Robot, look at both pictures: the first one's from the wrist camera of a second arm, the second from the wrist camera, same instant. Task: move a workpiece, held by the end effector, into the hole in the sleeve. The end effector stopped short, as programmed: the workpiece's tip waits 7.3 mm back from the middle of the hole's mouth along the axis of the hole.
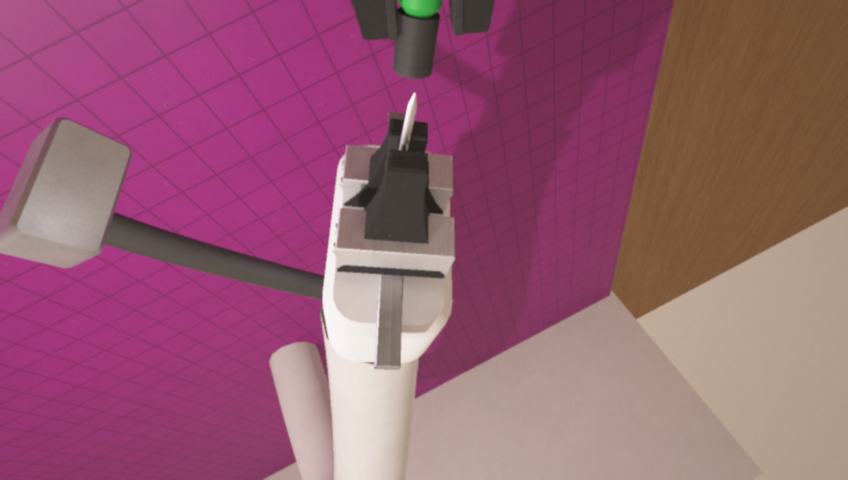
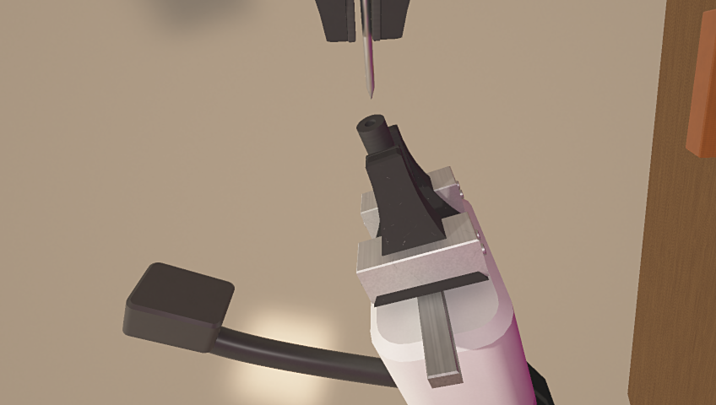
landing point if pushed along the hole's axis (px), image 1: (418, 65)
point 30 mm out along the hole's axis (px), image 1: (401, 168)
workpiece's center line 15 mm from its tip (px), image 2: (368, 52)

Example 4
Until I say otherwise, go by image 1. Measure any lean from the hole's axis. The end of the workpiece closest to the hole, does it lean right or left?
It leans right.
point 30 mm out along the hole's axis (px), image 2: (333, 35)

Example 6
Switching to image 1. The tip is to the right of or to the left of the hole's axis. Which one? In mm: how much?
1.4 mm right

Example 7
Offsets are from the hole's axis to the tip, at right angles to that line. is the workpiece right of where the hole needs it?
yes
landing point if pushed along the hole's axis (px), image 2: (378, 117)

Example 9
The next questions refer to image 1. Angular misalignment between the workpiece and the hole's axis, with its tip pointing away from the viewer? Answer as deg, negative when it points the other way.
-17
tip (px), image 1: (415, 92)
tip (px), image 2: (371, 98)
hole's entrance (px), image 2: (370, 123)
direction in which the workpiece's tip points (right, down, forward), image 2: [0.08, 0.71, 0.70]
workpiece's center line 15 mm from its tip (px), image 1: (407, 130)

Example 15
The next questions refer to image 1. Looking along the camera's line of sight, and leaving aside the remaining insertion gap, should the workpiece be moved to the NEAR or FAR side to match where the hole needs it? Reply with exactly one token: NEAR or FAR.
NEAR

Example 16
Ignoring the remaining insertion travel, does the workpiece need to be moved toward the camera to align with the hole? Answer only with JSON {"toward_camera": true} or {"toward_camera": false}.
{"toward_camera": true}
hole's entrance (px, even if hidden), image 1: (412, 70)

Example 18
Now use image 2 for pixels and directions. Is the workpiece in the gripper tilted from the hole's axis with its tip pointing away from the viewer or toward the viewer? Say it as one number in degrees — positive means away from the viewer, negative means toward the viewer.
5

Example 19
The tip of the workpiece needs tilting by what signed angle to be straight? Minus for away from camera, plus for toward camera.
+5°
